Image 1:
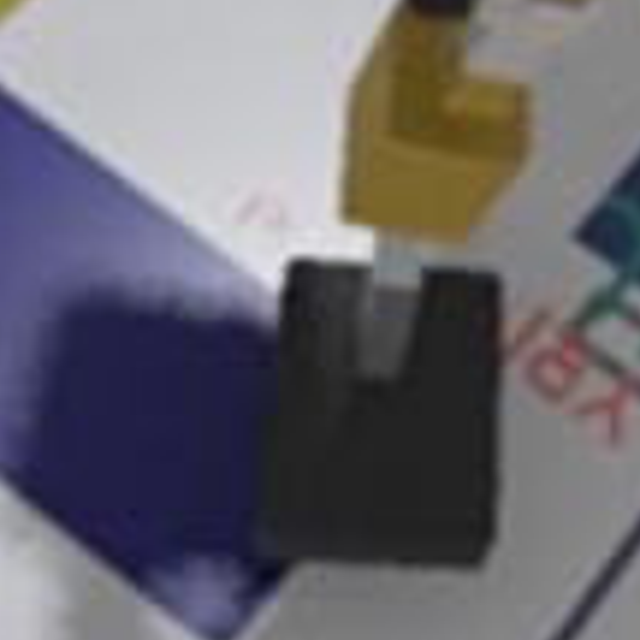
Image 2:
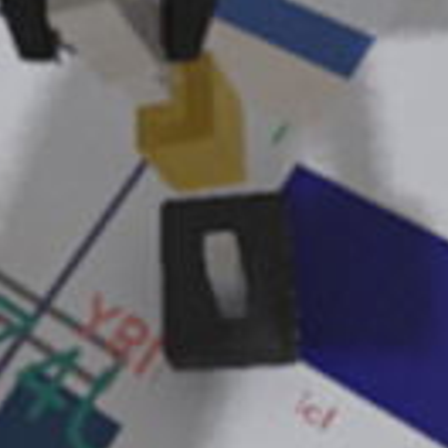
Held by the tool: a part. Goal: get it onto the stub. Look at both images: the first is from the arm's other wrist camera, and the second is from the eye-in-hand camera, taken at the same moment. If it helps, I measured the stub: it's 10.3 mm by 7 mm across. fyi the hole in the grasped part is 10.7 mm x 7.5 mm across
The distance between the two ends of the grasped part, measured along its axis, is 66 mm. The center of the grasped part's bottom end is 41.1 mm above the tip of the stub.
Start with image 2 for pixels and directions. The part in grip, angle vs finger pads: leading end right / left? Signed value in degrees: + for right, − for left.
22
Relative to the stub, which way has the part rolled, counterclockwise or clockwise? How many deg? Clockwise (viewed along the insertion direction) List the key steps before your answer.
Across its leading end, its midline runs from (172, 153) to (245, 140)
Matched to the stub, that would run from (172, 153) to (245, 140)
So it's rolled about 0°
So: 0 degrees
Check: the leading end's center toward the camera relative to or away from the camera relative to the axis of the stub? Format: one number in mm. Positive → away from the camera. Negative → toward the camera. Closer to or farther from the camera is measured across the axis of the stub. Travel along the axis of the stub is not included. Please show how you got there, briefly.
Image 2: leading end at (208, 147), stub at (220, 252)
Image 1: leading end at (405, 165), stub at (397, 253)
Let g be the gap along the axis, d the offset away from image 2's camera, and s the offset to the right in image 2
s ≈ 3.7 mm
In image 2 it looks 21.9 mm out along the axis: 0.37 g + 0.93 d - 0.02 s = 21.9
In image 1 it looks 10.6 mm out along the axis: 0.43 g - 0.85 d - 0.29 s = 10.6
Solving: g = 41.3 mm, d = 7.2 mm
So: 7.2
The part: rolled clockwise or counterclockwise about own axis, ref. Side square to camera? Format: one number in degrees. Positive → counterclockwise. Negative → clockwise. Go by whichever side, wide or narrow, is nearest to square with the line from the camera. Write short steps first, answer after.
Across its leading end, its midline runs from (172, 153) to (245, 140)
Square to the camera, that would run from (178, 170) to (239, 124)
So it's rolled about 30° clockwise
So: -30
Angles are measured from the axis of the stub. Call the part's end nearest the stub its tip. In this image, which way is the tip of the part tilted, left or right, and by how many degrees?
Right, 11 degrees
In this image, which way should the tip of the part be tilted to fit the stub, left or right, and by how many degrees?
Left, 11 degrees
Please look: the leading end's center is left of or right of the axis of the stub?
Right
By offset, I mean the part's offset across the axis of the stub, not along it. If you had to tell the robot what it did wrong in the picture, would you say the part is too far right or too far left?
I'd say it's too far right.
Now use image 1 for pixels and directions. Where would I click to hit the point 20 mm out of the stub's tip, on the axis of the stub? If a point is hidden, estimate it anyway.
(410, 190)
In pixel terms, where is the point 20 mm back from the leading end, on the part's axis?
(456, 85)
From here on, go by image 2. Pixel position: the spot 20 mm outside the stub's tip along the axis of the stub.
(211, 220)
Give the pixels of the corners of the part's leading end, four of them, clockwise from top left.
(172, 113), (243, 99), (248, 183), (173, 195)
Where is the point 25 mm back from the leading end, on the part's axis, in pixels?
(168, 92)
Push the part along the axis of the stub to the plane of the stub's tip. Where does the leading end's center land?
(227, 222)
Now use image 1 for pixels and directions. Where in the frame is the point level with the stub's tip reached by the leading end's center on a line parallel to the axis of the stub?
(379, 301)
